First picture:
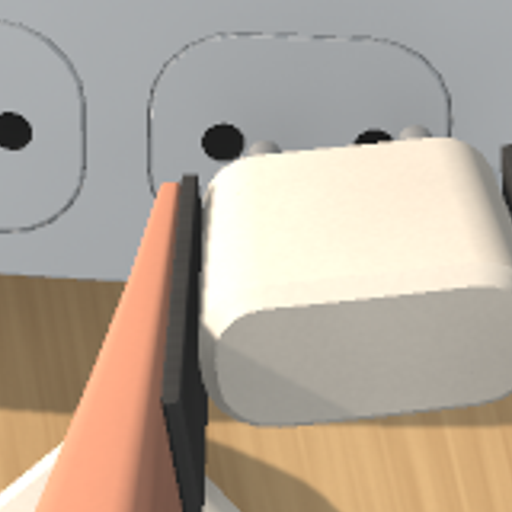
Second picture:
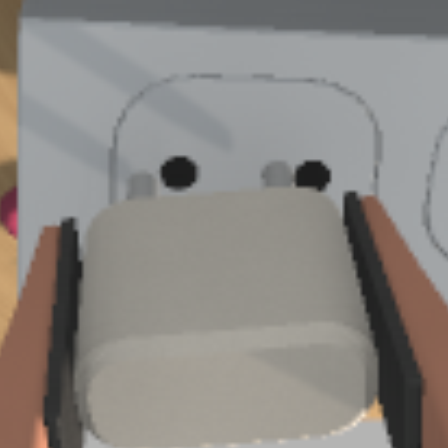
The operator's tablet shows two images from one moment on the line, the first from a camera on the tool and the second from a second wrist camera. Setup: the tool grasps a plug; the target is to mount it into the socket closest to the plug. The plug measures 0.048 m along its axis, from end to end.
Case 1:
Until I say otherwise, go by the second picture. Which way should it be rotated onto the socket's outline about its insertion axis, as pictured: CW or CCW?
CW
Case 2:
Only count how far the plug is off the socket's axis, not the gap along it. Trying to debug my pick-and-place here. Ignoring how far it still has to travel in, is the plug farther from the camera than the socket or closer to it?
Closer
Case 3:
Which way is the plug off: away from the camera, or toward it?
toward
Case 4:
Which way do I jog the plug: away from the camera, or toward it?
away
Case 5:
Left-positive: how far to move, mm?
-5.1 mm
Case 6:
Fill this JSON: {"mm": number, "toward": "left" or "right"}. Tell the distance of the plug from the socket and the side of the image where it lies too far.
{"mm": 5.1, "toward": "left"}
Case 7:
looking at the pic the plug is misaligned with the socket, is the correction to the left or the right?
to the right
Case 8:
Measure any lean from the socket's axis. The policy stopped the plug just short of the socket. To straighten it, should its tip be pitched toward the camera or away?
Its tip should be pitched away from the camera.
